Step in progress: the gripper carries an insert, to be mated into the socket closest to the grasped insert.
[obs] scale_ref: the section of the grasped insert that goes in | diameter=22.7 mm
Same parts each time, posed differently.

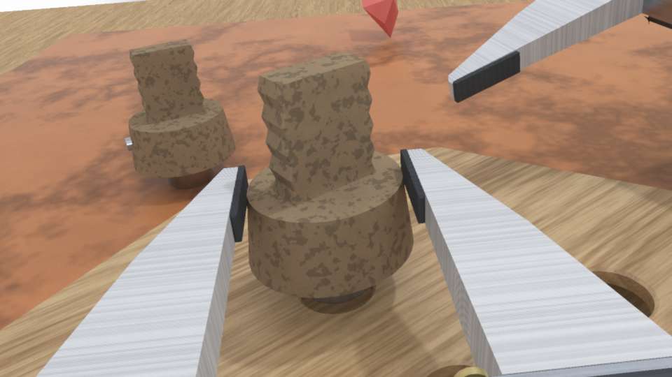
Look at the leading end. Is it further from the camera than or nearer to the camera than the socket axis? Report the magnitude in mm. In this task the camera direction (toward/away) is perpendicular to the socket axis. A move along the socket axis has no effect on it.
0.0 mm
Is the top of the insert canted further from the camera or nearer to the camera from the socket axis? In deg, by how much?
0 degrees

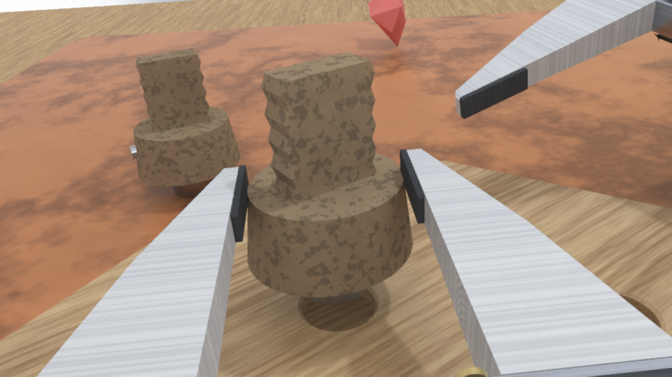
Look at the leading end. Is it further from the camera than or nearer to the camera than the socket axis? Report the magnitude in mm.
3.1 mm further
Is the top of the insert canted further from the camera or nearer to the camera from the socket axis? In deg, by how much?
1 degree further

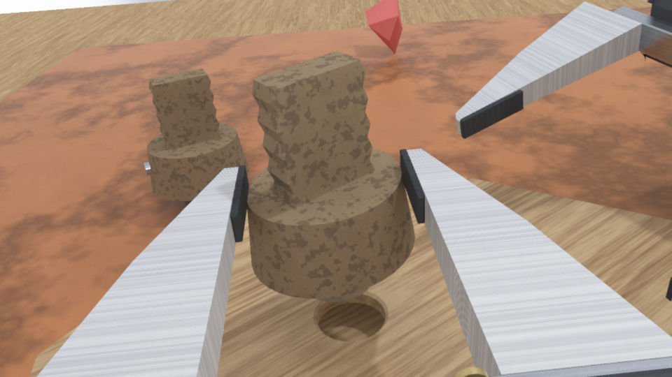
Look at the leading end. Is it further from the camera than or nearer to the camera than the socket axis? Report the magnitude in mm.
3.2 mm nearer
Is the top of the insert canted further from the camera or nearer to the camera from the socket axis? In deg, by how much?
1 degree nearer

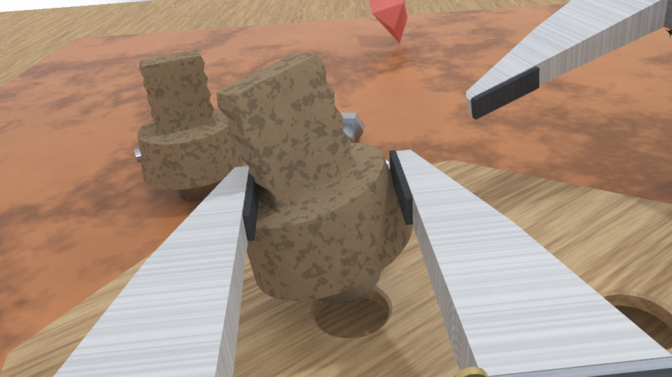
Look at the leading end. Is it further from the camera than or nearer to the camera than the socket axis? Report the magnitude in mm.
5.4 mm further
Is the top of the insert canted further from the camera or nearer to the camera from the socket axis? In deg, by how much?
2 degrees further

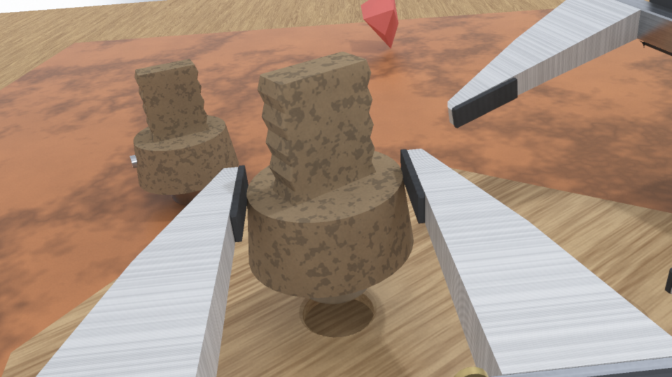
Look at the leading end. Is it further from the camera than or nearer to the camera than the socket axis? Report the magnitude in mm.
0.0 mm
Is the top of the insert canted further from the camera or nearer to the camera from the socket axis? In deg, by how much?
0 degrees

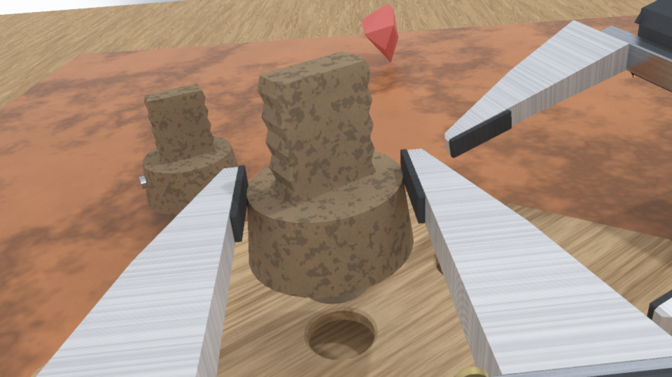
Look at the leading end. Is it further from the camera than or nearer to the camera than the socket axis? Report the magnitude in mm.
3.6 mm nearer
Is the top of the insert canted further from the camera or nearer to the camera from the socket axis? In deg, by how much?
0 degrees

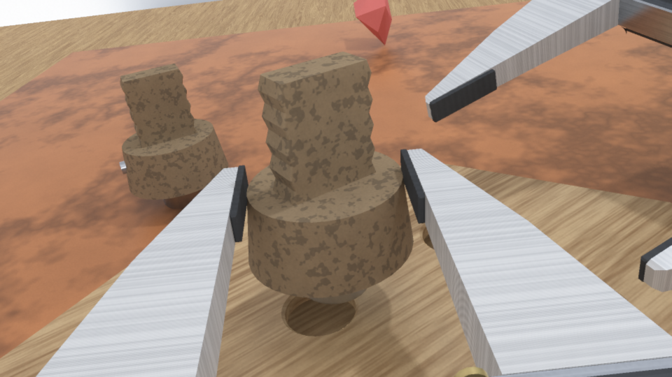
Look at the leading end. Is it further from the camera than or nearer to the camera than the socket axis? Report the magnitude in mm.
0.8 mm nearer
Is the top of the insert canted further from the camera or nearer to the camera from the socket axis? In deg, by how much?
0 degrees

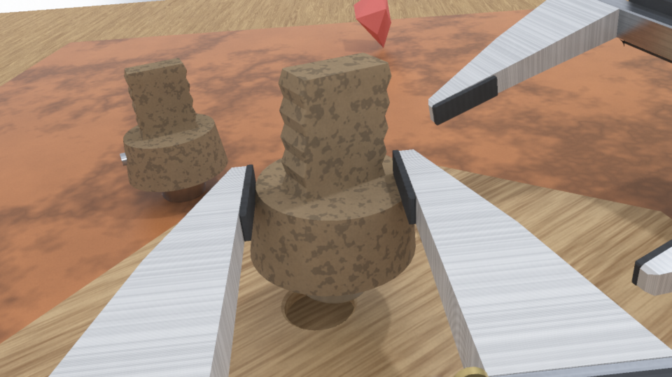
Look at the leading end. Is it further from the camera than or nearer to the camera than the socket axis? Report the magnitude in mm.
3.9 mm nearer
